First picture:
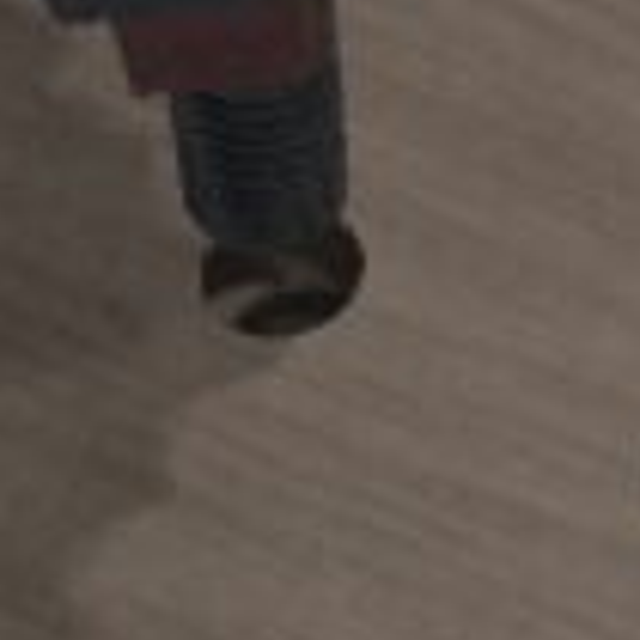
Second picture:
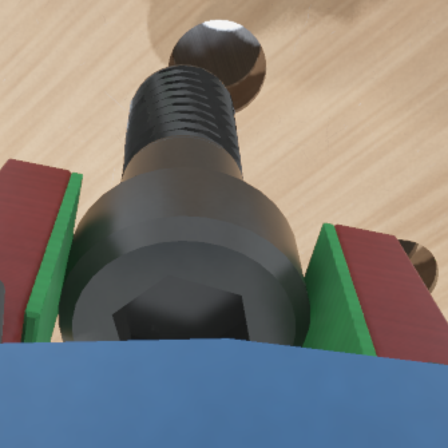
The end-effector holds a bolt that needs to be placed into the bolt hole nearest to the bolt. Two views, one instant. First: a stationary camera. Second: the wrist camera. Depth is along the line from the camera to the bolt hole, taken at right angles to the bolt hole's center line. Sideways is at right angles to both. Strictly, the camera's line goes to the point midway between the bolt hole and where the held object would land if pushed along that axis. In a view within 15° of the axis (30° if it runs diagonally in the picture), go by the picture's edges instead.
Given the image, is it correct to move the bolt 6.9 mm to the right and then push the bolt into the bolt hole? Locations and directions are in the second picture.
Not yet. Swing the bolt's tail end 5 degrees nearer to the camera, pivoting on its tip. Then make that move, and slide it straight in.
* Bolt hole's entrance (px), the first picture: (281, 269)
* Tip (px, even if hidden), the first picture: (267, 192)
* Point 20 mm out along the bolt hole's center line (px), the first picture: (258, 183)
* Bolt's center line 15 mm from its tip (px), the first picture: (258, 115)
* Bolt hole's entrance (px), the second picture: (216, 70)
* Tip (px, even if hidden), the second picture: (181, 112)
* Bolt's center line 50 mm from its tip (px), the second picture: (182, 264)
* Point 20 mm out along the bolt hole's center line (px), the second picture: (217, 99)
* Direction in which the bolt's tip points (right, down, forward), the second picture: [0.05, -0.59, 0.81]
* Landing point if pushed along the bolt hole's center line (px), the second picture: (185, 71)
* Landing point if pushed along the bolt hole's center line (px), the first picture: (297, 310)
